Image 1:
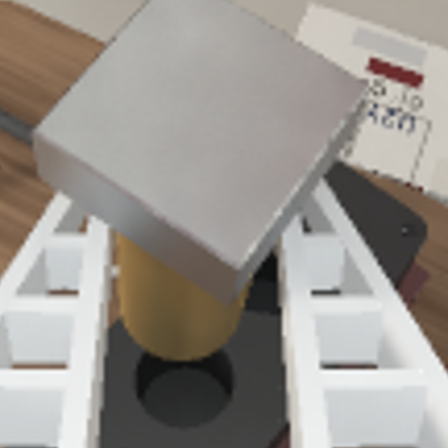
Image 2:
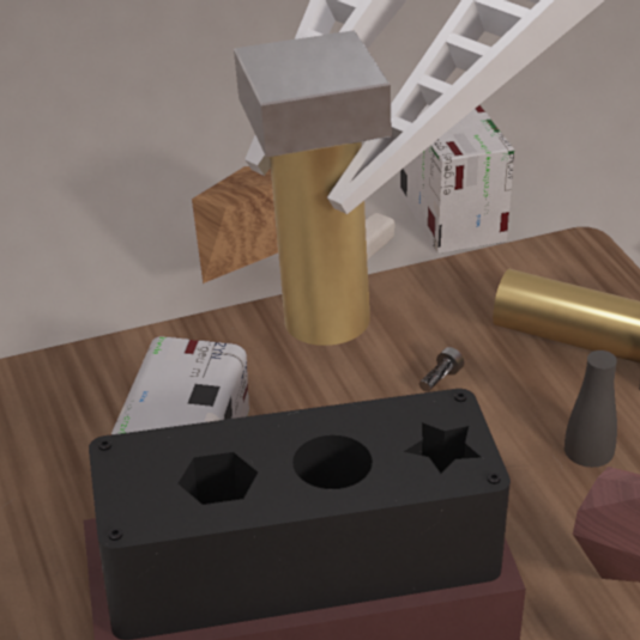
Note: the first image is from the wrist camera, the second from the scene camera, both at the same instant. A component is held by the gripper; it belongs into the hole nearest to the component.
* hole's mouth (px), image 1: (184, 379)
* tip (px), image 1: (181, 301)
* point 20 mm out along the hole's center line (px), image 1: (183, 361)
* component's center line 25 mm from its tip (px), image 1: (186, 260)
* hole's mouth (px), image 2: (332, 461)
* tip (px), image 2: (327, 319)
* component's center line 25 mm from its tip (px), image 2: (322, 251)
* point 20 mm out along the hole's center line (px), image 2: (332, 416)
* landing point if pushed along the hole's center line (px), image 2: (328, 465)
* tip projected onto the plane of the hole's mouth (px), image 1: (183, 371)
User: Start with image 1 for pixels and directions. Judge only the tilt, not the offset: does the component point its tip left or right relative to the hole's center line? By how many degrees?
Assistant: 3 degrees left
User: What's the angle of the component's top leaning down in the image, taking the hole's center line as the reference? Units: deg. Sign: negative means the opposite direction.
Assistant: -1
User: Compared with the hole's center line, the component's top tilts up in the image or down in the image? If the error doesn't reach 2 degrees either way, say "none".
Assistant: none
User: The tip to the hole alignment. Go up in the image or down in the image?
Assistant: down
